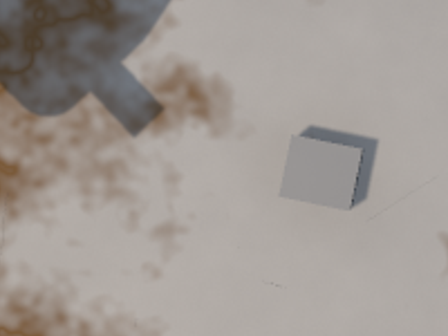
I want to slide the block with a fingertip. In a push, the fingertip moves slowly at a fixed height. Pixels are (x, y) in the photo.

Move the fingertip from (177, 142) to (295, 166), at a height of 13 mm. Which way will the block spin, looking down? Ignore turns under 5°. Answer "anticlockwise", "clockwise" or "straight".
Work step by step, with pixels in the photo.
In the photo, it goes mostly right.
The center of mass is at (322, 172).
The push's line passes through the center of mass.
Pushing right, through the center of mass, slides it with almost no turn.
Answer: straight
